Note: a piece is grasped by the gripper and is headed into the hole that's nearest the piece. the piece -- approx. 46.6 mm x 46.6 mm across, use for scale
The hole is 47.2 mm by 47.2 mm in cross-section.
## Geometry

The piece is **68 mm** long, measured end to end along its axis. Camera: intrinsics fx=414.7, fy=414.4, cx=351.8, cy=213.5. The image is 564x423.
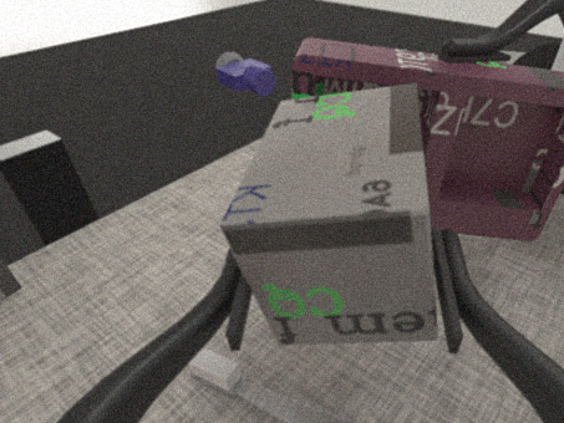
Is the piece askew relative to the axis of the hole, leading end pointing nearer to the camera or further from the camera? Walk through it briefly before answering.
If it were straight, the piece would be seen about 26° from end-on
It's seen about 31° from end-on
Its tail end leans 31 - 26 = 5° further from the camera, so its leading end points nearer to the camera
Answer: nearer
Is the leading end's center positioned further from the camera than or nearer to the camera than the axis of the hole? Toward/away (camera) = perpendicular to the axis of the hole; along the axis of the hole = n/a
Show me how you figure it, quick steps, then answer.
Leading end at [358, 150], hole at [368, 141]
Gap along the axis ≈ 12.2 mm
Pushed straight in, it lands at [358, 136]
Its miss has a component of 5.3 px nearer to the camera
Scale that way ≈ 2.31 px/mm
Offset = 5.3 / 2.31 = 2.3 mm
Answer: nearer
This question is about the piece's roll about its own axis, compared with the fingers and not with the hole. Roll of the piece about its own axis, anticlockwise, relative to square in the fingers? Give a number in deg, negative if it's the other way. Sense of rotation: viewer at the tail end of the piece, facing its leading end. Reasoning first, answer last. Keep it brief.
Across its leading end, its midline runs from [300, 156] to [418, 143]
Square in the fingers, that would run from [298, 147] to [418, 154]
So it's rolled about 11° anticlockwise
Answer: 11
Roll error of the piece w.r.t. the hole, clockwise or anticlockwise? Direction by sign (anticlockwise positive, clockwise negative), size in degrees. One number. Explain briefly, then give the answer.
Across its leading end, its midline runs from [300, 156] to [418, 143]
Matched to the hole, that would run from [298, 141] to [417, 159]
So it's rolled about 17° anticlockwise
Answer: 17
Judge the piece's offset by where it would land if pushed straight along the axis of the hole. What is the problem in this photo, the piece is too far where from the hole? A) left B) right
A
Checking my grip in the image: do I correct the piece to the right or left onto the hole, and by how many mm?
Right, 4.3 mm
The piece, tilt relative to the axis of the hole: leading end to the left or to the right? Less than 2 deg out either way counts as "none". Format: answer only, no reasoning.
right
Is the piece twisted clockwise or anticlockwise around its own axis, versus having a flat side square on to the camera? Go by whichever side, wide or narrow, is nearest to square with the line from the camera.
anticlockwise
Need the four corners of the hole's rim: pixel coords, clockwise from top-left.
[314, 75], [441, 91], [414, 197], [306, 185]
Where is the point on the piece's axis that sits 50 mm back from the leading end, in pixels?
[346, 242]
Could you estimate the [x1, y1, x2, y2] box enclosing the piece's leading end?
[284, 84, 422, 202]
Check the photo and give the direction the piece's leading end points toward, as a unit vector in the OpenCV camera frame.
[0.08, -0.64, 0.77]
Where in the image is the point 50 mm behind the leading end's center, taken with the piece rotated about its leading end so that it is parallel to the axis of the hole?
[358, 231]
